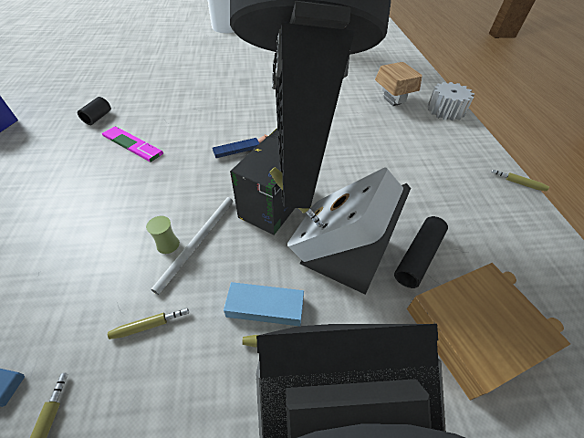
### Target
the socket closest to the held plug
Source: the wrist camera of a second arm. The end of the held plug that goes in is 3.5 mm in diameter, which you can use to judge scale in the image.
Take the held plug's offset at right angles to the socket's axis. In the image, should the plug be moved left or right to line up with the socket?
Right
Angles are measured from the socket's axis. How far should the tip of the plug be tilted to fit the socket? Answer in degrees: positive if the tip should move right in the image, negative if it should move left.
+2°
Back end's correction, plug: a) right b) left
b
